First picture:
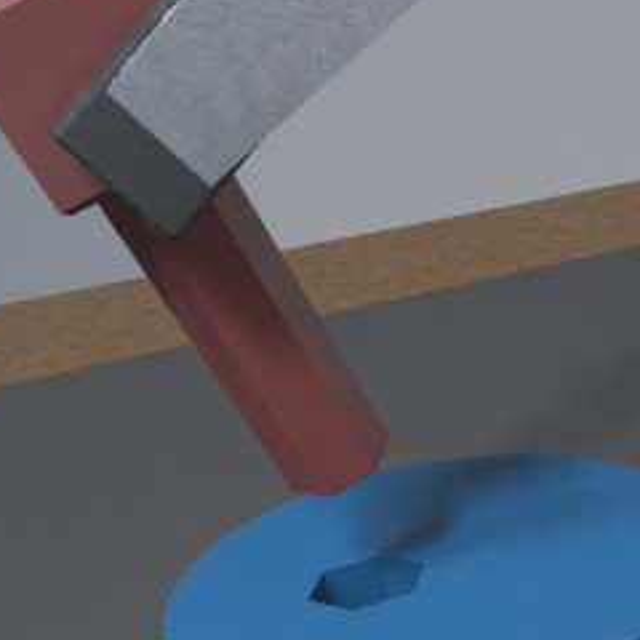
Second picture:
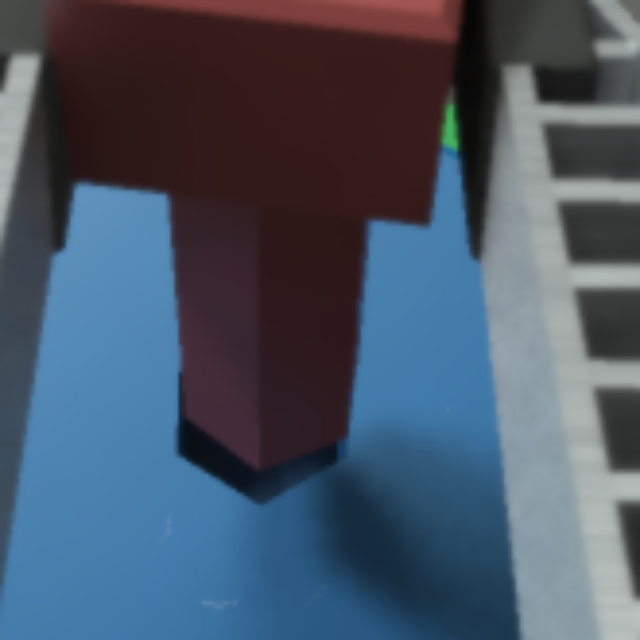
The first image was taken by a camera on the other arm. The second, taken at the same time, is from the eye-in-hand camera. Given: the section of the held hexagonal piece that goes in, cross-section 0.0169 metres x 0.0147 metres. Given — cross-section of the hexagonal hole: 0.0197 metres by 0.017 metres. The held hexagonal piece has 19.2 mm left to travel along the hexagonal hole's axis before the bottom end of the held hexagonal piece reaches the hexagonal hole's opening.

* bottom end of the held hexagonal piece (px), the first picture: (343, 466)
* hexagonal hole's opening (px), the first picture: (367, 581)
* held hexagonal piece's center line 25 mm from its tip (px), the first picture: (252, 323)
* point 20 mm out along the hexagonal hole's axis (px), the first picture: (339, 464)
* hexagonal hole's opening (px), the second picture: (262, 405)
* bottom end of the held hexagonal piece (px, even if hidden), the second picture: (273, 386)
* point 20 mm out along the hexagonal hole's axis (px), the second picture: (263, 376)
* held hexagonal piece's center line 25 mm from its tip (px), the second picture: (274, 245)
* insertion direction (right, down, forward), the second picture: [-0.04, 0.31, 0.95]
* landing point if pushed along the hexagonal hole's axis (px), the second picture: (271, 413)
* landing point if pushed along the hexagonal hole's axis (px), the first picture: (370, 578)
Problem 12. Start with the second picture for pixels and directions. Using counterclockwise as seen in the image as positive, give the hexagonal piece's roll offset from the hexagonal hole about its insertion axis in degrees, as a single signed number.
-7
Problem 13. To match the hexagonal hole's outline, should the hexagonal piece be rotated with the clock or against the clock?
against
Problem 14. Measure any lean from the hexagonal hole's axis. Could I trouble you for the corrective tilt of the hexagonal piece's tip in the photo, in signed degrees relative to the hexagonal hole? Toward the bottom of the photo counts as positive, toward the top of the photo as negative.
-18°
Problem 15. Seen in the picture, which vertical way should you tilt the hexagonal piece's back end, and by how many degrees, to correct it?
Down, 18°
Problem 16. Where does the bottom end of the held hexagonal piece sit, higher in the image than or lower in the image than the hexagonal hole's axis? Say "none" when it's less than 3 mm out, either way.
none
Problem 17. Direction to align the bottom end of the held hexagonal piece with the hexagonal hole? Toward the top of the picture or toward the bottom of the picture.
up
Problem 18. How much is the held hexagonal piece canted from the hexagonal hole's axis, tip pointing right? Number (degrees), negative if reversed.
0
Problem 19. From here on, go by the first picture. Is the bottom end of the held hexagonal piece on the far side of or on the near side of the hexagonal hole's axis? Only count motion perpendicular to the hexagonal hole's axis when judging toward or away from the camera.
far side
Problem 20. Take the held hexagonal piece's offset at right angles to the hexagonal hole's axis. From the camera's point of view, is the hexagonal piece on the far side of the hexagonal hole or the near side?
The far side
